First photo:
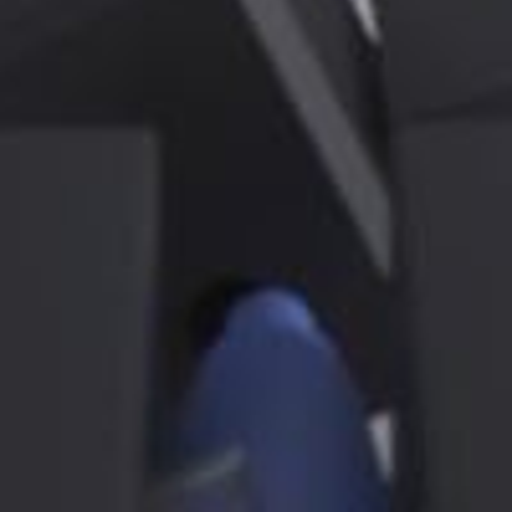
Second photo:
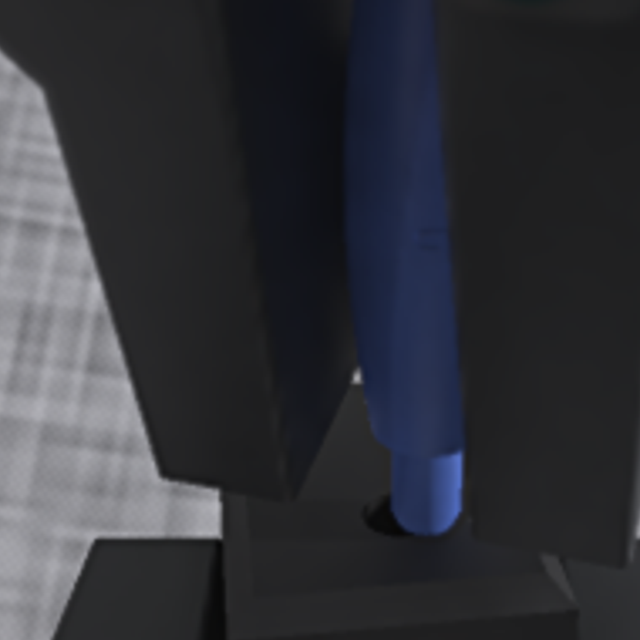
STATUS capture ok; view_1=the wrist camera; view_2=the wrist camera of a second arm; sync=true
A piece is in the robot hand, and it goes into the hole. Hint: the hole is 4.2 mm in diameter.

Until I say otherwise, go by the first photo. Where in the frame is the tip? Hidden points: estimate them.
(268, 326)

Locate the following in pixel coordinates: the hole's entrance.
(232, 323)

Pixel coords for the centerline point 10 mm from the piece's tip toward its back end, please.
(273, 443)

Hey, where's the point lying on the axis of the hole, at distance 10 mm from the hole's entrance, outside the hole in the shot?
(230, 441)

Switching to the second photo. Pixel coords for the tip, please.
(425, 518)

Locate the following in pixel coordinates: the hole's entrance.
(399, 514)

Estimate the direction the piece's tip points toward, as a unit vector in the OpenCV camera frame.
[-0.01, 0.97, 0.24]

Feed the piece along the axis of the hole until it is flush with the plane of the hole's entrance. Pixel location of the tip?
(425, 521)

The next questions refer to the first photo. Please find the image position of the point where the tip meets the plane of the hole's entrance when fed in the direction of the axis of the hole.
(268, 324)

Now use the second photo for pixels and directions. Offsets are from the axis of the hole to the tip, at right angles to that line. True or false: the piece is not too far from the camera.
True

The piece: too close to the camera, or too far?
Too close
